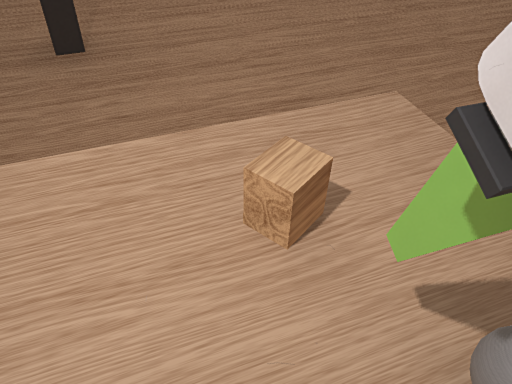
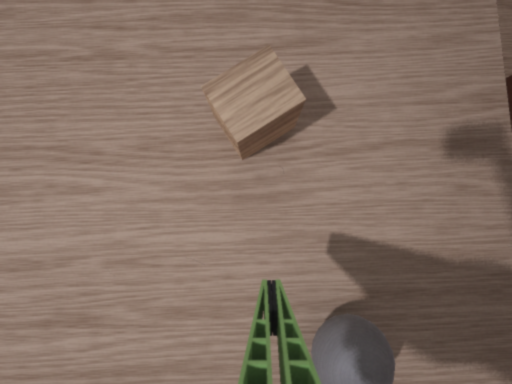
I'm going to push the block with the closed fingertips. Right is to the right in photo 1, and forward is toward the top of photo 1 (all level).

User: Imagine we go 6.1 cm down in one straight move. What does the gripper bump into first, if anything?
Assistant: Nothing
